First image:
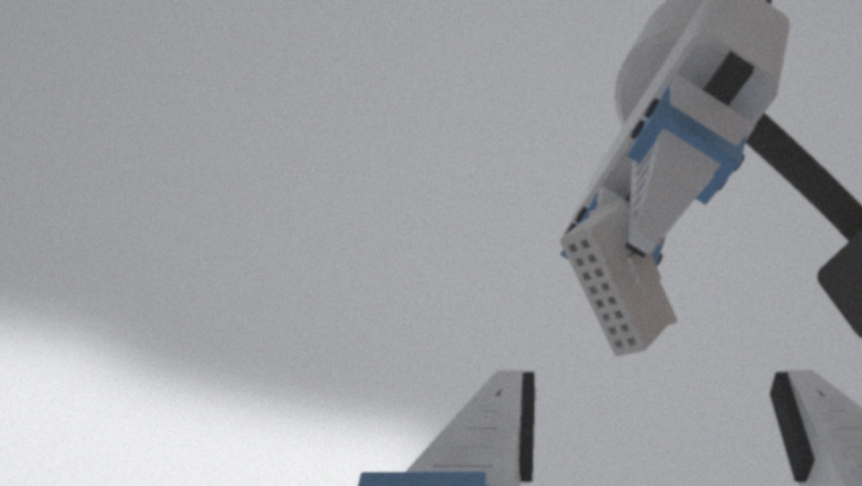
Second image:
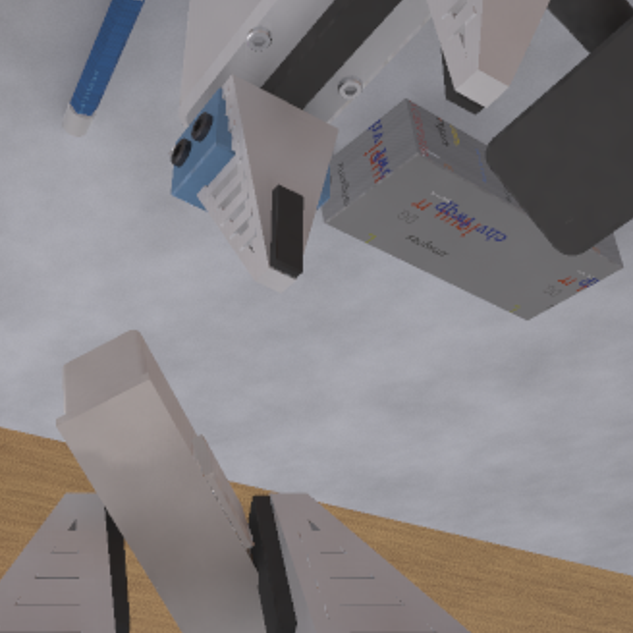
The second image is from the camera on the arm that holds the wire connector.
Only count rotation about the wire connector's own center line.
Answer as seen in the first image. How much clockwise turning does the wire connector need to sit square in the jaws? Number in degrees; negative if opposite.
-29
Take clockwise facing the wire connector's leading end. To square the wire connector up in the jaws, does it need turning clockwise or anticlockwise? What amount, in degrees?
anticlockwise, 29 deg
